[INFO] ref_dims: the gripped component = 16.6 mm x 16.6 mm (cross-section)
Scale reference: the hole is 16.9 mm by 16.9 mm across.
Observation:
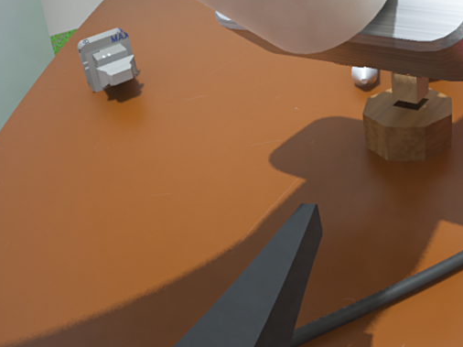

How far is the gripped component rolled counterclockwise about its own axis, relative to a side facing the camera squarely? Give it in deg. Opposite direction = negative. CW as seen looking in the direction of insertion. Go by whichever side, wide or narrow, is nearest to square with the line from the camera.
-27.0
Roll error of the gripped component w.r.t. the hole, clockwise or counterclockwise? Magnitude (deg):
0.0°
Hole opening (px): x=410, y=102
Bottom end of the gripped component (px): x=410, y=95
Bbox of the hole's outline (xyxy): [392, 94, 429, 110]
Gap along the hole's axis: 4 mm
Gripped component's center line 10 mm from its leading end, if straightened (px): x=410, y=80
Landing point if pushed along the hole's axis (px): x=410, y=102
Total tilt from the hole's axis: 0.0°
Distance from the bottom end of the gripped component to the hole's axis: 0 mm
